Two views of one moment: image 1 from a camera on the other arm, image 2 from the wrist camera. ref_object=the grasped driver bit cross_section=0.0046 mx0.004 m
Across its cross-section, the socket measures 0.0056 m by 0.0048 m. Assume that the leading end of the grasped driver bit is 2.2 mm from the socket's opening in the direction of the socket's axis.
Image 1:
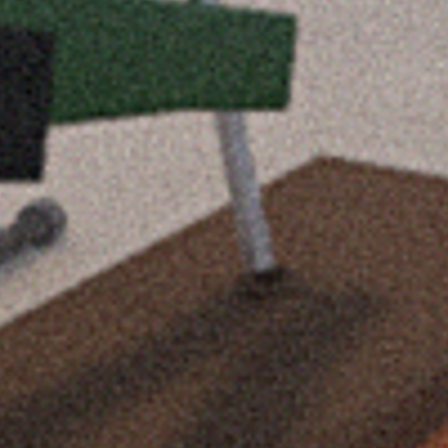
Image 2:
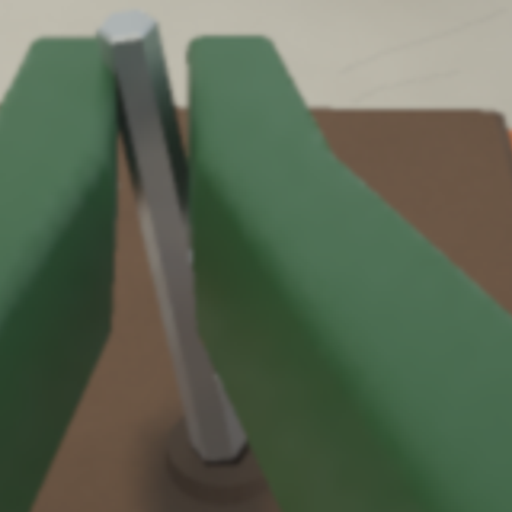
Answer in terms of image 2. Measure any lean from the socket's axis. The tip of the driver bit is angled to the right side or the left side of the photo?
It is angled to the right side.
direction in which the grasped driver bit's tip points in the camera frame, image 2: [0.20, 0.88, 0.44]
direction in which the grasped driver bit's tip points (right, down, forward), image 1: [0.17, 0.93, 0.33]
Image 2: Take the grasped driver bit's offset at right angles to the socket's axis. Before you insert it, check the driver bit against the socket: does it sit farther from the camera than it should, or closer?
Closer
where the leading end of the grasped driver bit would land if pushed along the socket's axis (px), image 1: [260, 281]
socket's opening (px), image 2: [221, 445]
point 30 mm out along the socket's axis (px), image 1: [260, 77]
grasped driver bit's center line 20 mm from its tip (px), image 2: [178, 258]
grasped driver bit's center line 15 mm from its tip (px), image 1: [239, 168]
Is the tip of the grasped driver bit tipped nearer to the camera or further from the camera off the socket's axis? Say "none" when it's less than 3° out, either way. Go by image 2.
none
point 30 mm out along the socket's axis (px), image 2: [225, 157]
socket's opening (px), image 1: [269, 276]
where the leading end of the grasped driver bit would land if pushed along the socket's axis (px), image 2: [219, 464]
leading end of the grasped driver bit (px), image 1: [259, 267]
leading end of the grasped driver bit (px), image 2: [219, 444]
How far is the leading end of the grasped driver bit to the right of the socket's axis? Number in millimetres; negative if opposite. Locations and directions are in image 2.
-0.1
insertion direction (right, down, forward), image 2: [0.02, 0.89, 0.45]
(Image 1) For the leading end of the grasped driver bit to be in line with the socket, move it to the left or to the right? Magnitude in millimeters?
1.4 mm right
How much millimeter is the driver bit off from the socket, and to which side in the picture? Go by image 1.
1.4 mm to the left
